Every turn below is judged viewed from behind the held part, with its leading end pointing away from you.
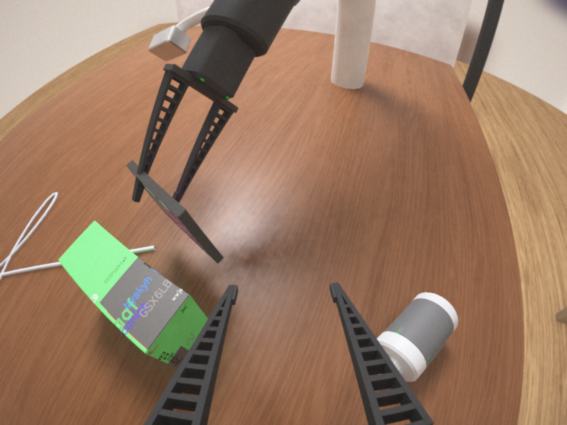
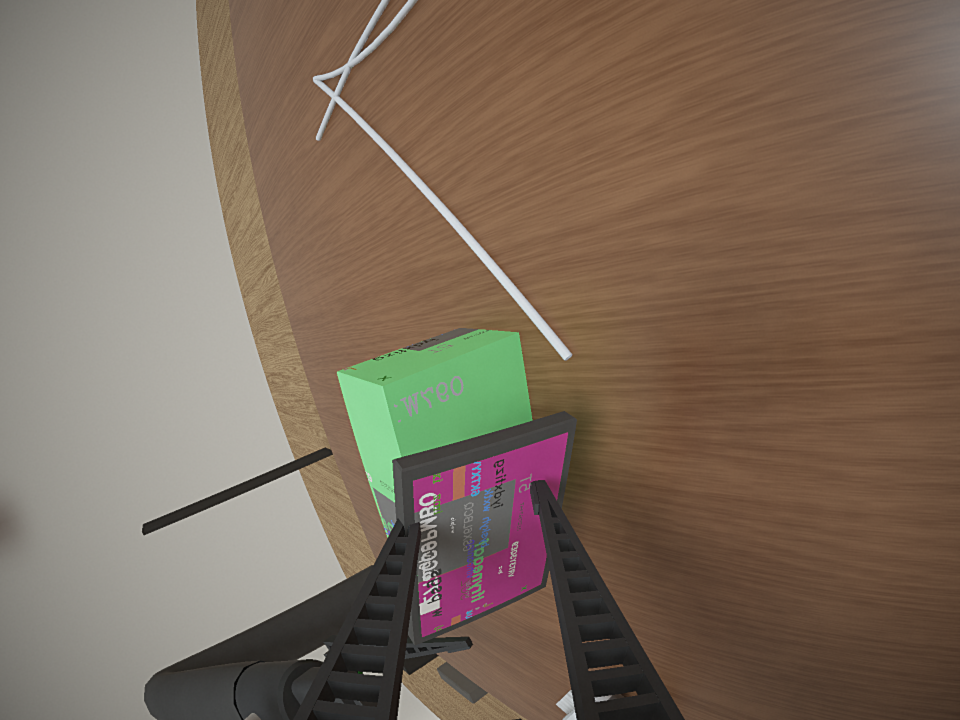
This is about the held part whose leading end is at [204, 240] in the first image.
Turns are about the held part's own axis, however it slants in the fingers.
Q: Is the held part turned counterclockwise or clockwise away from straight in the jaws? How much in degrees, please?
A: counterclockwise, 31°
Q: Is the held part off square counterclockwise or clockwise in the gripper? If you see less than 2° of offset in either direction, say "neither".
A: counterclockwise
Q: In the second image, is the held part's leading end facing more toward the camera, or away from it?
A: away
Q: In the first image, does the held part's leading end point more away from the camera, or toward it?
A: toward
